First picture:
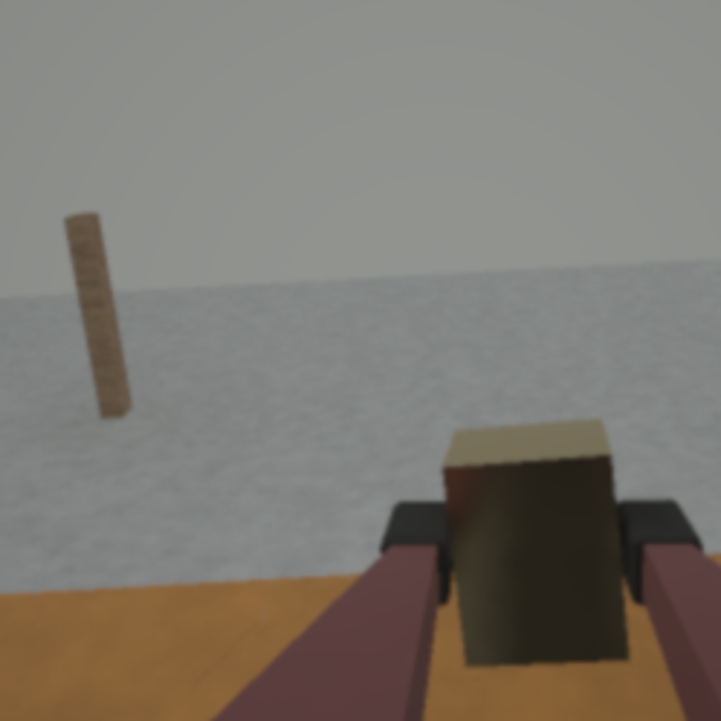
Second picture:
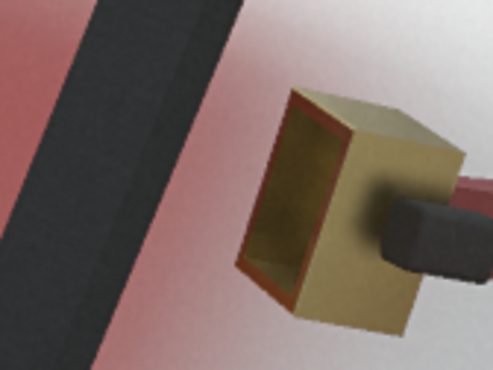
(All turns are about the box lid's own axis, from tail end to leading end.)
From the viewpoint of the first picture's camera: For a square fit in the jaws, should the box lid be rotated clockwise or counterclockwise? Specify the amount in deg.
5 degrees clockwise
